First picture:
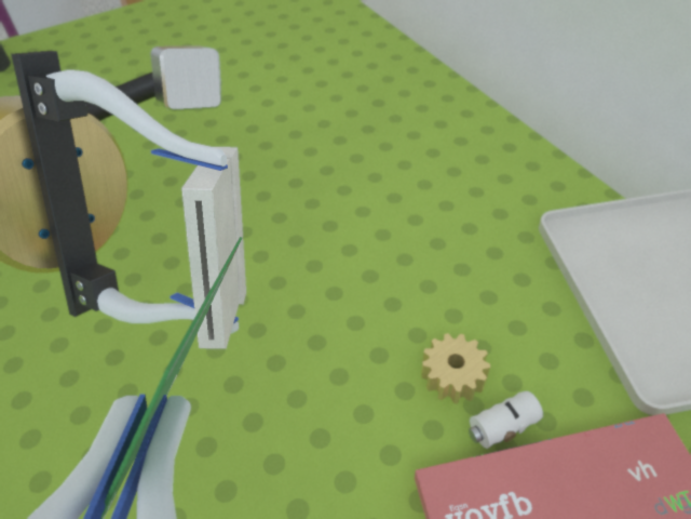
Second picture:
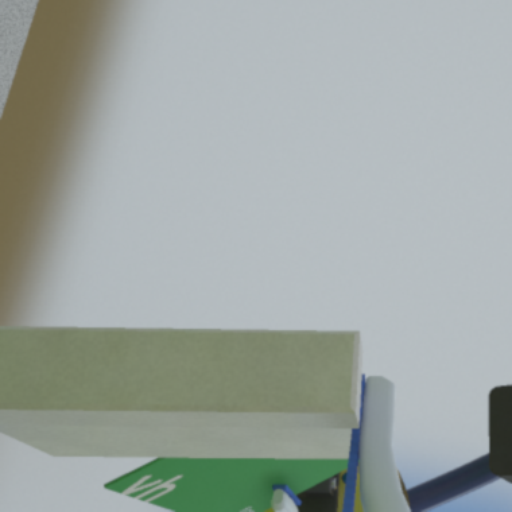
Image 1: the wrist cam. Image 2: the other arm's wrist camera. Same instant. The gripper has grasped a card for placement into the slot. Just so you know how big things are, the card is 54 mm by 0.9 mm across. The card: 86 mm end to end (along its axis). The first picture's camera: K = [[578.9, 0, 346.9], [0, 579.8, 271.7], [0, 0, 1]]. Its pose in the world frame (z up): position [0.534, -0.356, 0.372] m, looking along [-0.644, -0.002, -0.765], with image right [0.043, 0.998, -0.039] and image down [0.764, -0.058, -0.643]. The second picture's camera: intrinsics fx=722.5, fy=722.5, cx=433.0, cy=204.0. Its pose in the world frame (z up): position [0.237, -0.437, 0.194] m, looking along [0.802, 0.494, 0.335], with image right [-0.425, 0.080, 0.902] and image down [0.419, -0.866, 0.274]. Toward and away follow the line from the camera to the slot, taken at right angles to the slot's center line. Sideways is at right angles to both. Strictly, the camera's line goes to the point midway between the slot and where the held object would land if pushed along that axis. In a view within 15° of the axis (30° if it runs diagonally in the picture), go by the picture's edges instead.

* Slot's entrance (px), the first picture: (205, 274)
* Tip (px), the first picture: (208, 306)
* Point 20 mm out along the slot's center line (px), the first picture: (193, 302)
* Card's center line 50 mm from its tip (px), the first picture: (167, 385)
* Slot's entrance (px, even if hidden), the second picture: (212, 433)
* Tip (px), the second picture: (214, 431)
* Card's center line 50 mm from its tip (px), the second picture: (274, 470)
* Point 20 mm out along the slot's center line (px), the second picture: (231, 451)
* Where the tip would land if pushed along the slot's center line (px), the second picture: (198, 414)
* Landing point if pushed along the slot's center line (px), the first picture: (216, 283)
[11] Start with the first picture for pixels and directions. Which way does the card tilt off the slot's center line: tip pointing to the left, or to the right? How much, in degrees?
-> Right, 3 degrees
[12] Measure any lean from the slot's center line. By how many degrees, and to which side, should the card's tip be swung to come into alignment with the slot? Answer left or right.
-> 3 degrees, left
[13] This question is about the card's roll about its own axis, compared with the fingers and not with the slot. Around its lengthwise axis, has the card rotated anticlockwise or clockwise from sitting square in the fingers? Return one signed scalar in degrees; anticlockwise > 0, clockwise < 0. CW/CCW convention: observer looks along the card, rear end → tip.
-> -26
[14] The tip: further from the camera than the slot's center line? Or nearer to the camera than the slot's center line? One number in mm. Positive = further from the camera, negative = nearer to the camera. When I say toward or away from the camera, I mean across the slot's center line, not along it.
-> 2
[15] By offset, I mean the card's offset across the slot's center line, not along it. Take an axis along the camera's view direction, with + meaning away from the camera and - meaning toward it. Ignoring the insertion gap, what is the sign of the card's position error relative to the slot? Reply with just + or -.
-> +
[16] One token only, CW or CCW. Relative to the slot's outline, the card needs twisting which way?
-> CCW
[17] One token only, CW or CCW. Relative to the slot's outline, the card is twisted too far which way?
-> CW
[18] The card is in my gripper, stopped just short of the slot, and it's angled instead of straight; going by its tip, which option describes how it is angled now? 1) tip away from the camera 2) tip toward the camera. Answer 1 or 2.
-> 1
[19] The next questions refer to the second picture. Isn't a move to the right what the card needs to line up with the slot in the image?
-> Yes
